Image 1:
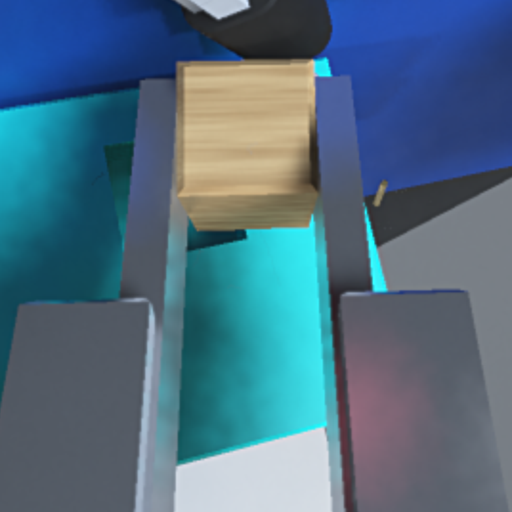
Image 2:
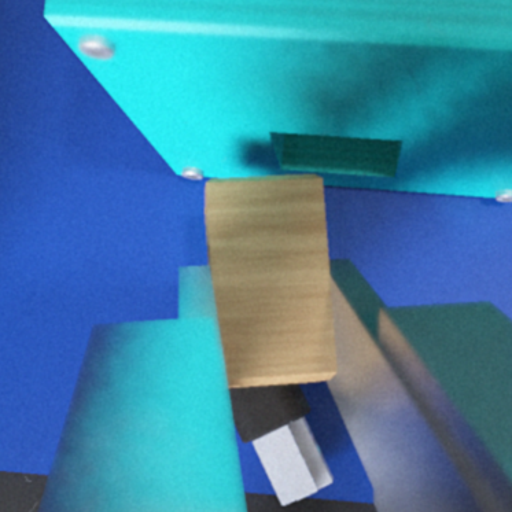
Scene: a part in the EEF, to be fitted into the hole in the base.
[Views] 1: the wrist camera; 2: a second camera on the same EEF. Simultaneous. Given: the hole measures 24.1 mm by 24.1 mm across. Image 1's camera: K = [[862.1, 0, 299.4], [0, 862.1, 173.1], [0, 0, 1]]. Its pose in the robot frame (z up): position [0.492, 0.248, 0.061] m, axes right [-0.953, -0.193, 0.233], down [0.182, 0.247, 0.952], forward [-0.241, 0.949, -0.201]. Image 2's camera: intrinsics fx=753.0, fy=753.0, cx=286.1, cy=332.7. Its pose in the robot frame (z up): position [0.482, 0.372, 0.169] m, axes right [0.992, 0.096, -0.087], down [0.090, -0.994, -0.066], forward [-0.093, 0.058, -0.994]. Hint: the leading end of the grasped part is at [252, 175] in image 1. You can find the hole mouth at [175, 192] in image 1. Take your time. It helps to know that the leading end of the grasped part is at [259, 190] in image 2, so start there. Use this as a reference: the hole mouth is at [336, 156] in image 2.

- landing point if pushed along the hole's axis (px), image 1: [246, 185]
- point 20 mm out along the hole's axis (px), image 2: [327, 257]
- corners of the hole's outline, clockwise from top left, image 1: [103, 145], [221, 125], [247, 239], [126, 264]

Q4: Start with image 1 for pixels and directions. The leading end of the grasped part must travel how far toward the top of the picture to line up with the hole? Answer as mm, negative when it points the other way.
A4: -2.1

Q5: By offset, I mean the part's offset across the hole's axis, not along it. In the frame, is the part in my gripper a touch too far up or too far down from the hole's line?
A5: up
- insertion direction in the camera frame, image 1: [-0.19, 0.25, 0.95]
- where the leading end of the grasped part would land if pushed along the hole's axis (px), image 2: [263, 149]
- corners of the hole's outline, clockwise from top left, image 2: [268, 131], [402, 140], [395, 177], [281, 169]
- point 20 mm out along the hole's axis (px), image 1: [182, 167]
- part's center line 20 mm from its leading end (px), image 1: [249, 151]

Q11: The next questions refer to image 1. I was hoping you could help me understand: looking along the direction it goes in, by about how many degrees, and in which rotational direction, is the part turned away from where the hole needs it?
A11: 12° clockwise

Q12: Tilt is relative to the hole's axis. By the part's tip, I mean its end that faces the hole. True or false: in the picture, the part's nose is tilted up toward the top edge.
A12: True

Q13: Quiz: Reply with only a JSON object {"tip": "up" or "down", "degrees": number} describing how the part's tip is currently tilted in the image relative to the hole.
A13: {"tip": "up", "degrees": 3}

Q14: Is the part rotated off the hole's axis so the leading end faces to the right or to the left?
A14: right

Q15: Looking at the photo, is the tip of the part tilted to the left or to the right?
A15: To the right.
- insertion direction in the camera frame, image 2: [0.10, -0.99, 0.06]
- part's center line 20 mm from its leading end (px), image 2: [266, 292]
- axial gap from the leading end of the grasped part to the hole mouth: 8.1 mm
